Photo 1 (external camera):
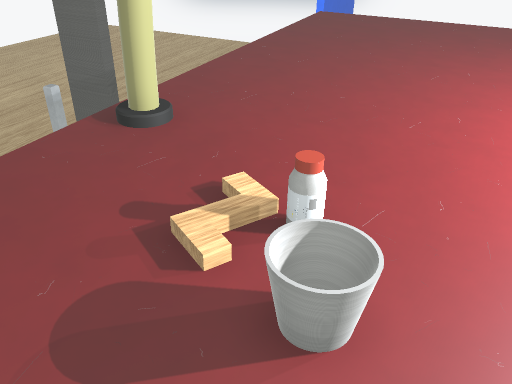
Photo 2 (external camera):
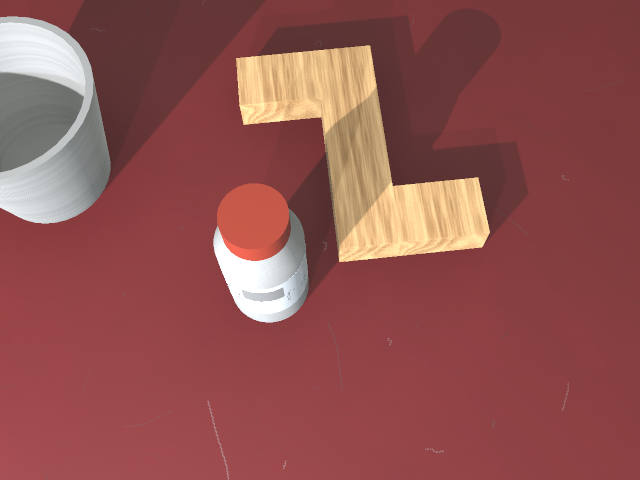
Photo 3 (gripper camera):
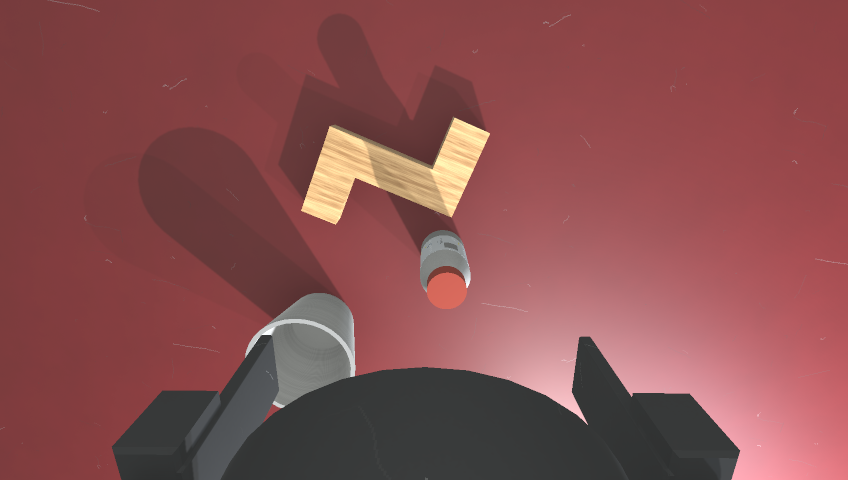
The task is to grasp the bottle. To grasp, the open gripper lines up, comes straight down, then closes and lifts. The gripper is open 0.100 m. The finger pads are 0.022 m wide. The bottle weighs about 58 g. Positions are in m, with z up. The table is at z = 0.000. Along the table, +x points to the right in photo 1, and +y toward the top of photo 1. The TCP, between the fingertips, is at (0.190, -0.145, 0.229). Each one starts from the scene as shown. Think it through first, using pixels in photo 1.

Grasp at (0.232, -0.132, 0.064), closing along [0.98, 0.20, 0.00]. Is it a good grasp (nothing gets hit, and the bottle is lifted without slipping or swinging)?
Open fingertips: (257, 165) and (350, 157)
Their height above the table: 0.064 m
Way in: clear.
The fingers overlap it by 0.018 m from their tips.
They only catch its edge, so the first finger pushes it aside.
Answer: No

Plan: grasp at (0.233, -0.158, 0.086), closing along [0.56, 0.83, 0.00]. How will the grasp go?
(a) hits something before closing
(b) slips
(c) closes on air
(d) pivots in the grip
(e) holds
Open fingertips: (283, 174) and (332, 136)
Their height above the table: 0.086 m
Way in: clear.
Between the pads: nothing. They close 0.003 m short of it.
Answer: c

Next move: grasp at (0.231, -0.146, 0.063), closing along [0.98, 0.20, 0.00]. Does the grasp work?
Open fingertips: (256, 172) and (351, 165)
Their height above the table: 0.063 m
Way in: clear.
The fingers overlap it by 0.019 m from their tips.
Width at the pads: 0.031 m
Once gripped, the pads press on it about 25° from head-on.
Weight: about 58 g
Center of mass: (306, 196), 0.008 m horizontally from the middle of where it's gripped
The pads can hold that.
Answer: Yes
